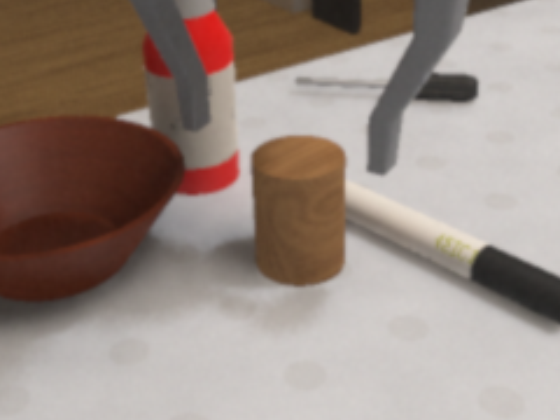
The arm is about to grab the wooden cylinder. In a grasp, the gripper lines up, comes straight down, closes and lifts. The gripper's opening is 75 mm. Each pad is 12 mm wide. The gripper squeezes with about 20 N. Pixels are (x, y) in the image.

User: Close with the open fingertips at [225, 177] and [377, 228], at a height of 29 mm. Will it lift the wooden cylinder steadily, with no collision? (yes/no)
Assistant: yes
